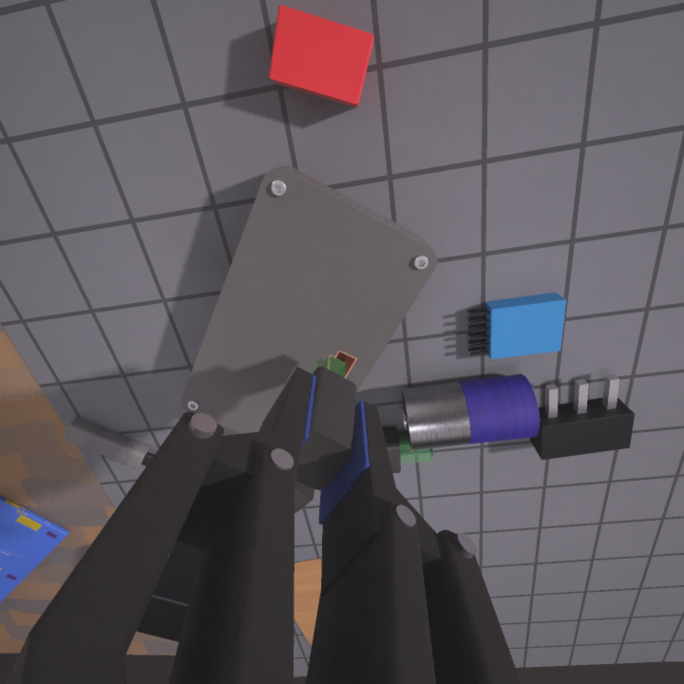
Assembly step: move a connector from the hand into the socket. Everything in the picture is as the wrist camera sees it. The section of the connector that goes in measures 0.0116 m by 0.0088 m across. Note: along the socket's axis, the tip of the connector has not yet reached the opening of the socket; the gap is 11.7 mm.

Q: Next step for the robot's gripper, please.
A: Turn the connector 4° anticlockwise, as seen from its tail end. Move the connector 4.1 mm to the right and 5.4 mm further from the camera. Then push it straight in.
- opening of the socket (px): [340, 367]
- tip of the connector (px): [329, 370]
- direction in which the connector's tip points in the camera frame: [0.05, -0.45, 0.89]
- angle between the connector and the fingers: 4°
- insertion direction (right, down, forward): [0.03, -0.46, 0.89]
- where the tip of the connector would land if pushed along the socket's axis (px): [331, 354]
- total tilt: 2°
